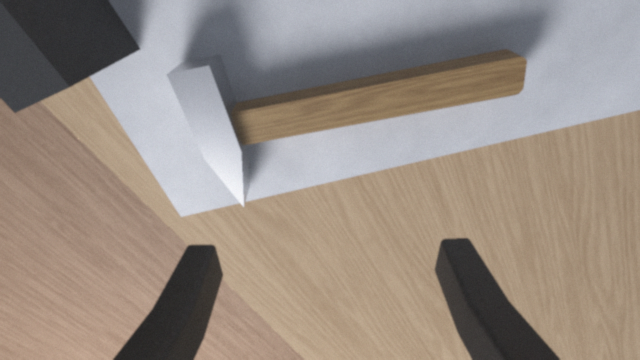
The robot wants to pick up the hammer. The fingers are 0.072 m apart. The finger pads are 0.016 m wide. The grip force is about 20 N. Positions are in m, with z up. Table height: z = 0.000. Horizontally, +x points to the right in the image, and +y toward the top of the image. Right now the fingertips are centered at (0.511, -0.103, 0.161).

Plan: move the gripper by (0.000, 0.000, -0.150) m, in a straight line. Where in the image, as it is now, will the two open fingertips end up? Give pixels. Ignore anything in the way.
(271, 100) and (375, 97)

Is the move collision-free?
No

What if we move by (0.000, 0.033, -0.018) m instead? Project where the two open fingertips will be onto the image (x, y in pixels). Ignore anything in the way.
(216, 148) and (440, 141)
